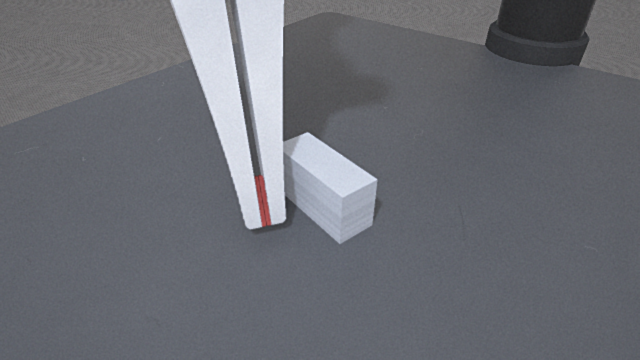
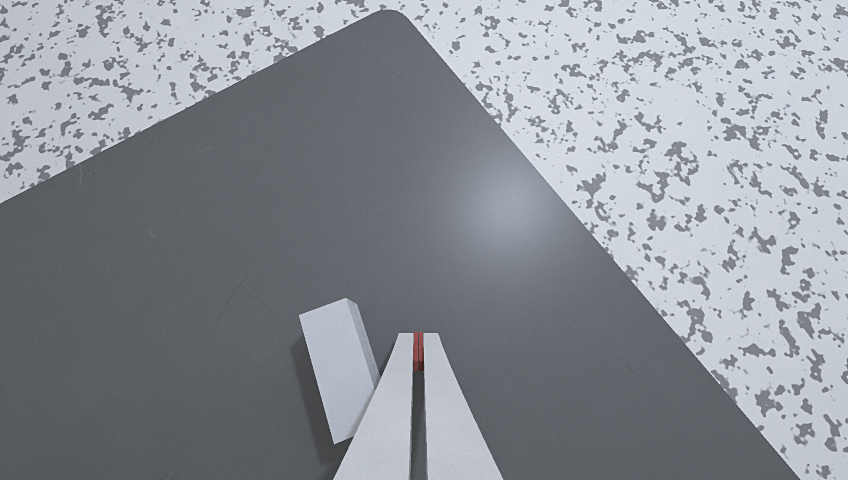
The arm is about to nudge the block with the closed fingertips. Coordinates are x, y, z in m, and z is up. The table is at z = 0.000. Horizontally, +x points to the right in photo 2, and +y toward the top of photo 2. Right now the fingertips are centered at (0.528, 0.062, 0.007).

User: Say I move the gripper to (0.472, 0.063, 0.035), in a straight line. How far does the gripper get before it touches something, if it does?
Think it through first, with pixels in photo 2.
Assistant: Path of the gripper's tip: (418, 337) to (282, 334)
Height above the table: 0.007 m to 0.035 m
After 0.010 m, a finger hits the block at (369, 376).
Answer: About 0.010 m
